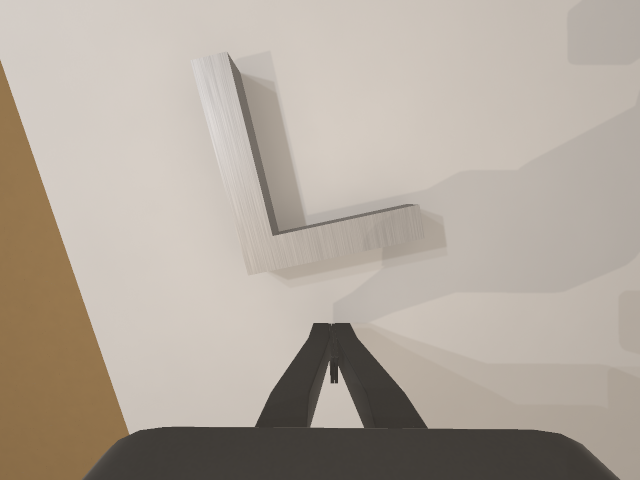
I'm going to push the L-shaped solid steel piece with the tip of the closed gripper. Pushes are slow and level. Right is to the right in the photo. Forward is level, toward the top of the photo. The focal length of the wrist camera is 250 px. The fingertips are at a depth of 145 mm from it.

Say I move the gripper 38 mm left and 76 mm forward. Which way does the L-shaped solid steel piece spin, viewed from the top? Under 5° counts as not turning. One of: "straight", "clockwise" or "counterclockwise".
clockwise

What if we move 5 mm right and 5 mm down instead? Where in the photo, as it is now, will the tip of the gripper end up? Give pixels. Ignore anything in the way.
(340, 330)

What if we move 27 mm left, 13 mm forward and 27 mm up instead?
(276, 337)

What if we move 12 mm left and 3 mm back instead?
(311, 338)
